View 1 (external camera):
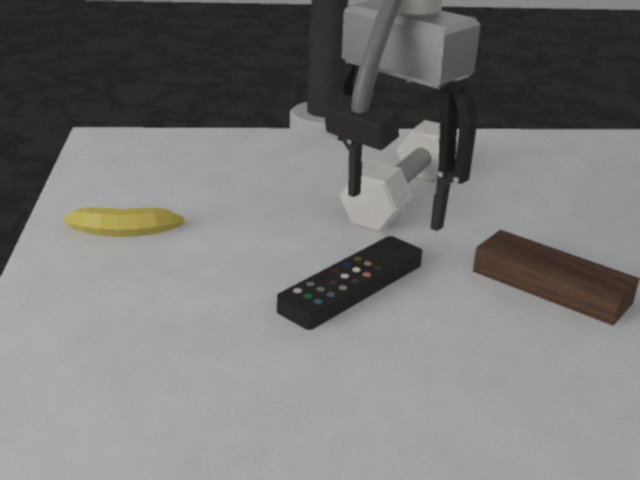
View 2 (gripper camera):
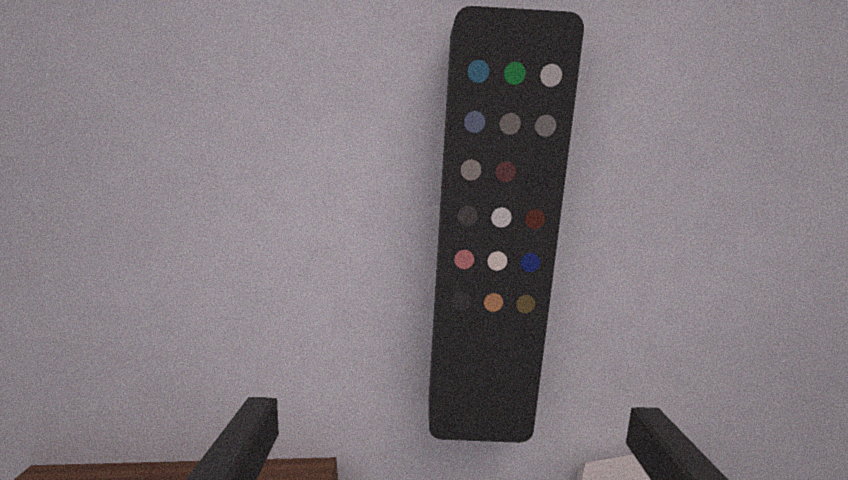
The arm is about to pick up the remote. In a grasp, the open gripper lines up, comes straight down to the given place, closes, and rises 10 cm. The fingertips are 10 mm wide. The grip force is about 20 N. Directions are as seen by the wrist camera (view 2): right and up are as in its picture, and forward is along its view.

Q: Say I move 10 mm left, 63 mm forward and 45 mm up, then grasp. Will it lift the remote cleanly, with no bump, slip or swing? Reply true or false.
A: false
